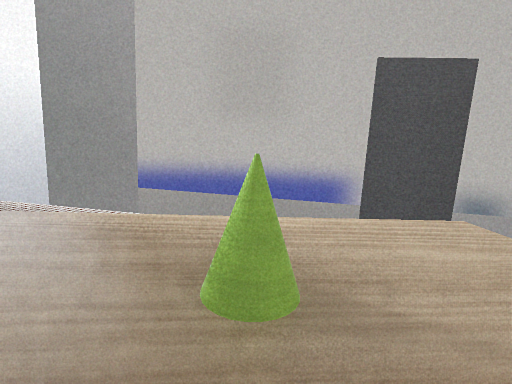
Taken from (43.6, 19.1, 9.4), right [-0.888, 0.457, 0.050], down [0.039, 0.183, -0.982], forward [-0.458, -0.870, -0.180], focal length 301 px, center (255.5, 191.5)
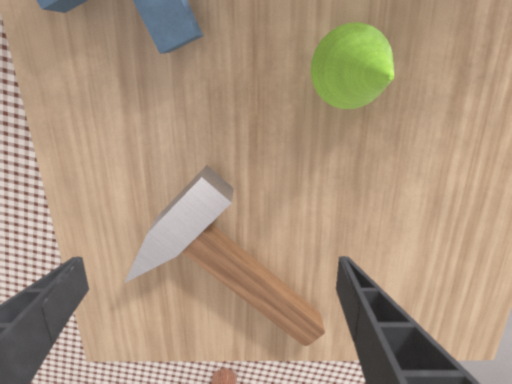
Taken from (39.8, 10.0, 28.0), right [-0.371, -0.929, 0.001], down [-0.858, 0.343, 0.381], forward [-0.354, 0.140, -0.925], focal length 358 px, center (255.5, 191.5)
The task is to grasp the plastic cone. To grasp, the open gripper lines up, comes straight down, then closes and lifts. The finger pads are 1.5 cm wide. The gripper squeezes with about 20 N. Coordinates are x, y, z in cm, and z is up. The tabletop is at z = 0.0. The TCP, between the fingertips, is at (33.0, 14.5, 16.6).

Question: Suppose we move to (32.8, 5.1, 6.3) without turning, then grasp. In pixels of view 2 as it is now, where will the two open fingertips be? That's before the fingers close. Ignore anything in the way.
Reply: (294, 126) and (450, 126)

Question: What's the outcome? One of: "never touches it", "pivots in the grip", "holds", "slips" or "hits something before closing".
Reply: never touches it
